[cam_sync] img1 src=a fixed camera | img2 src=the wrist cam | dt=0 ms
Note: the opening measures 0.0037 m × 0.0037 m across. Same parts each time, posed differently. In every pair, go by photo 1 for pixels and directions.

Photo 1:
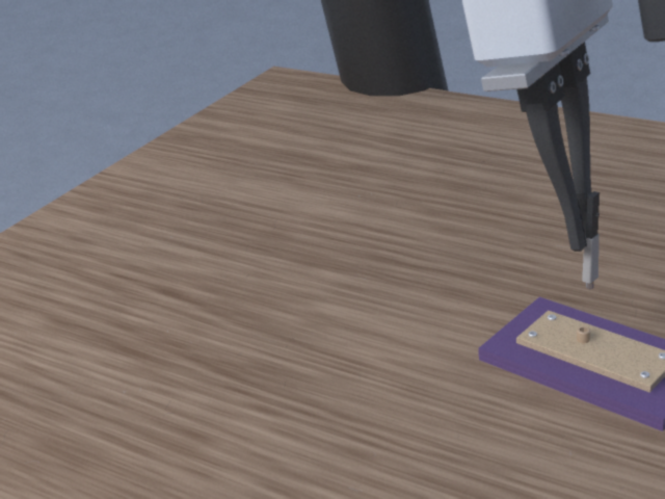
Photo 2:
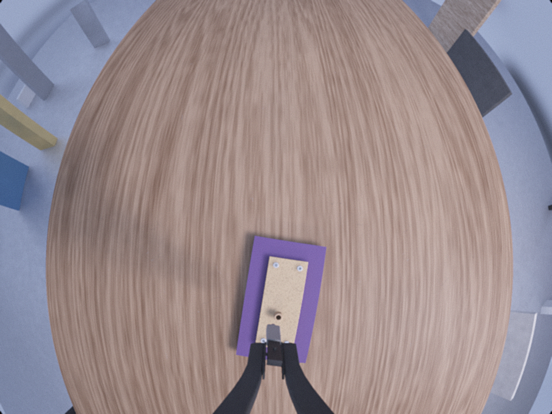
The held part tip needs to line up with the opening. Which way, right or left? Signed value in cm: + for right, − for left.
-0.2

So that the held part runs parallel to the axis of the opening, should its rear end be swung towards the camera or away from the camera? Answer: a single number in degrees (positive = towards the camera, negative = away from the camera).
1

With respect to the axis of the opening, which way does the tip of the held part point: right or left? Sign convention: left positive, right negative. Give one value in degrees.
1
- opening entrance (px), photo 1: [583, 329]
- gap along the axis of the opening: 2.1 cm

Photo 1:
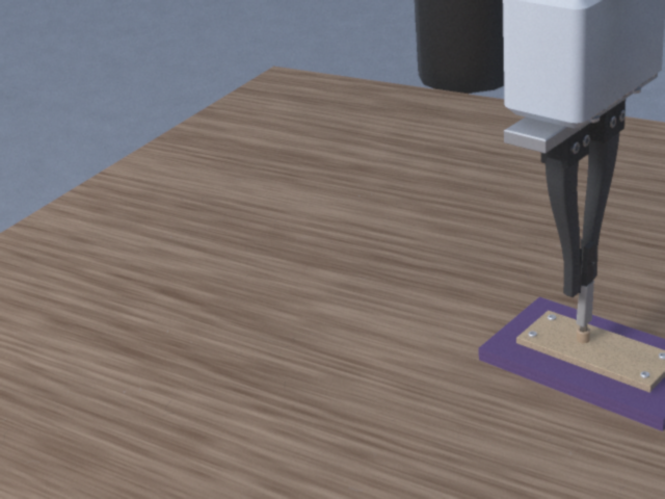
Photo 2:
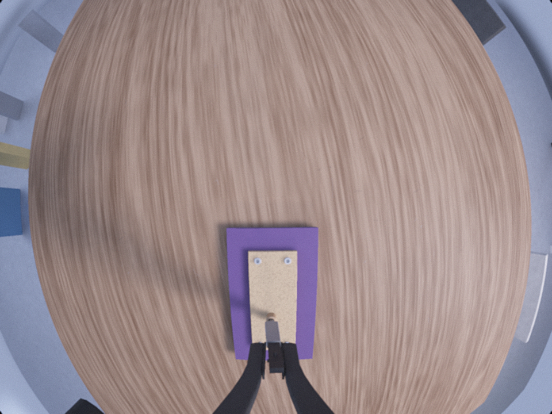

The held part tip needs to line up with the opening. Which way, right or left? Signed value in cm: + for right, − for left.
0.0

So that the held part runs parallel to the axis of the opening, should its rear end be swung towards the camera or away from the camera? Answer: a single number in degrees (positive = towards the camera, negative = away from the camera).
-5

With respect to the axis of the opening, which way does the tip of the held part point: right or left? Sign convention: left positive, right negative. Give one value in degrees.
2
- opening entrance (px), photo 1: [583, 329]
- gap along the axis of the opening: 0.0 cm

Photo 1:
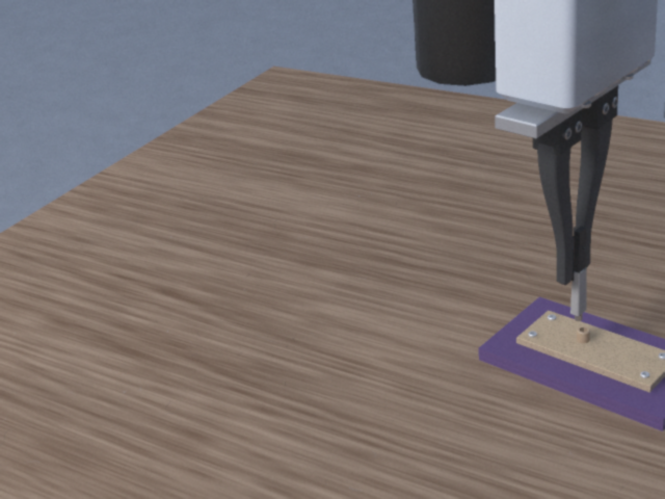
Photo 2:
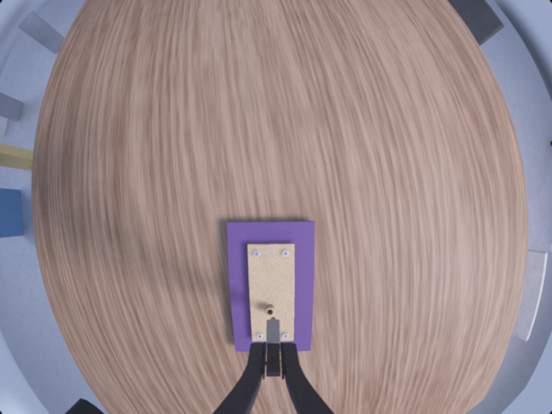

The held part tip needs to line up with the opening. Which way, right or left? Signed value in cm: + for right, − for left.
0.2

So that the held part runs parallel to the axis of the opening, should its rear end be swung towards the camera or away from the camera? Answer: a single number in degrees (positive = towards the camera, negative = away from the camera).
0

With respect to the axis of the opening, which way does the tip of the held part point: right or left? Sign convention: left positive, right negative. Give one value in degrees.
0
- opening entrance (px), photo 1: [583, 329]
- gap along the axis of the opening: 0.6 cm

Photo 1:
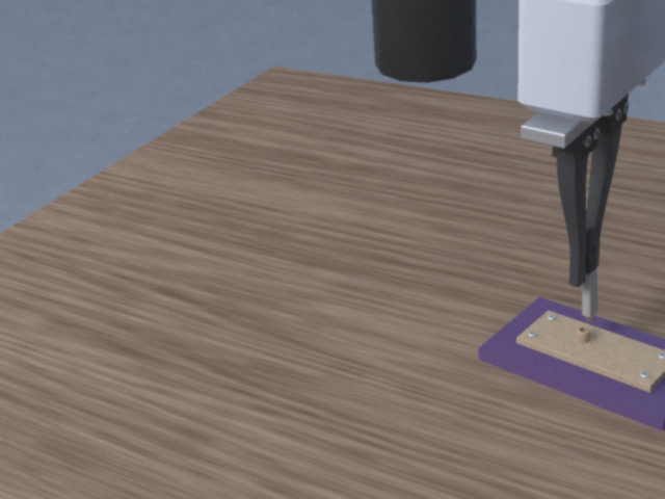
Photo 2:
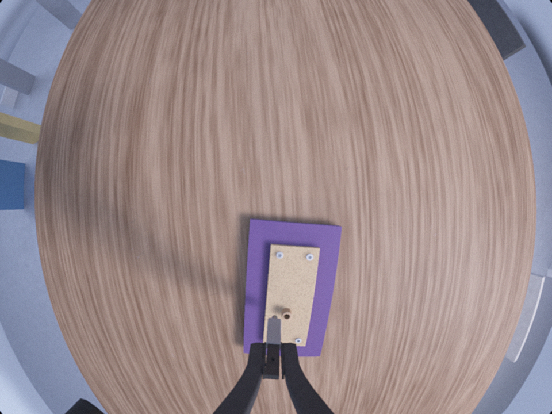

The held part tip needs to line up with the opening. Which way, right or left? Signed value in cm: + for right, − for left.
-0.3

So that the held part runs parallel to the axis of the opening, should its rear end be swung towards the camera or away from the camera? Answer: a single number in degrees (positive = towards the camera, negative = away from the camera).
2

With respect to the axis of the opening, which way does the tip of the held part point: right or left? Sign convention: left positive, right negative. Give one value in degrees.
-2
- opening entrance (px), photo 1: [583, 329]
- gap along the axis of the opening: 0.1 cm

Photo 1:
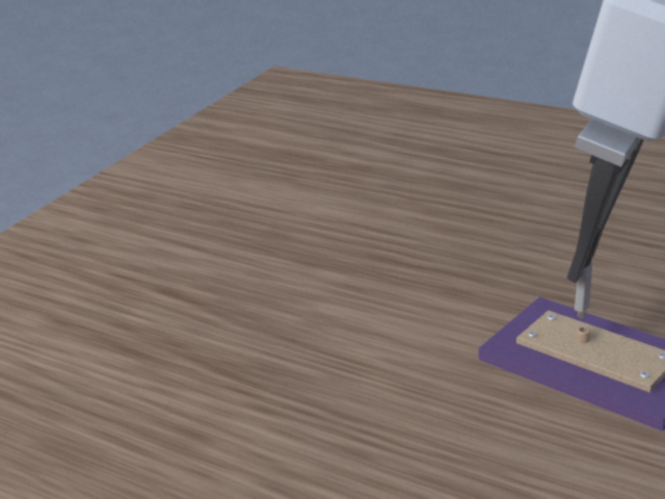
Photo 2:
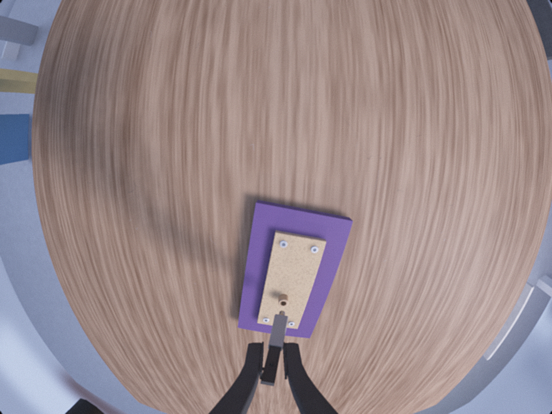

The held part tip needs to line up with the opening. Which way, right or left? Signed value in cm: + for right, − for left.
0.1

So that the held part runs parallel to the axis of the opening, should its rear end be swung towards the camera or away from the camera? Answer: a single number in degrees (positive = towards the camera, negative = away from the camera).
6

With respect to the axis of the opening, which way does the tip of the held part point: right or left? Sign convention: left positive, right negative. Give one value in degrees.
3
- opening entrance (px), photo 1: [583, 329]
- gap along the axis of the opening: 0.7 cm

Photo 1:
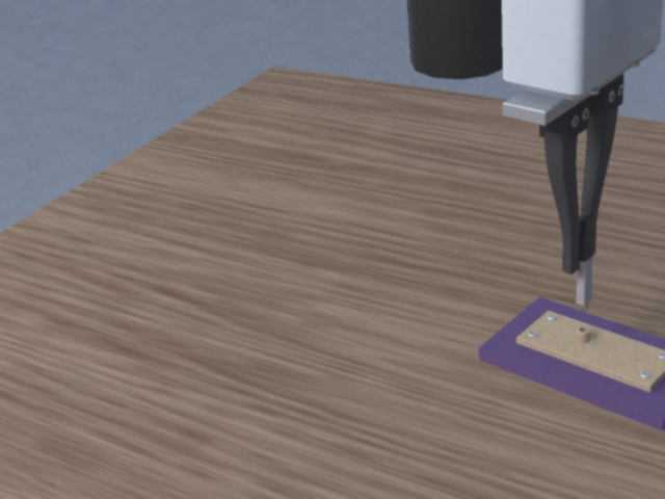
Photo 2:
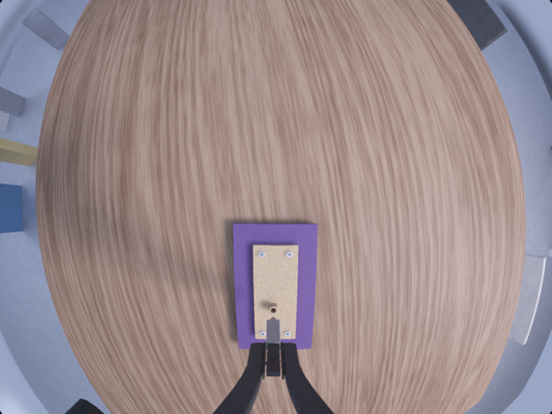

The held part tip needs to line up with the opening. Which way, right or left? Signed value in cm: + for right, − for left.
0.0

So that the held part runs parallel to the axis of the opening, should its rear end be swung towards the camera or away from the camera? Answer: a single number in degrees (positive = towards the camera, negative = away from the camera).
0

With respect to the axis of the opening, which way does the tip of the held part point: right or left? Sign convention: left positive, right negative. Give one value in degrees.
0
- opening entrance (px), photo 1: [583, 329]
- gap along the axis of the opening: 1.1 cm
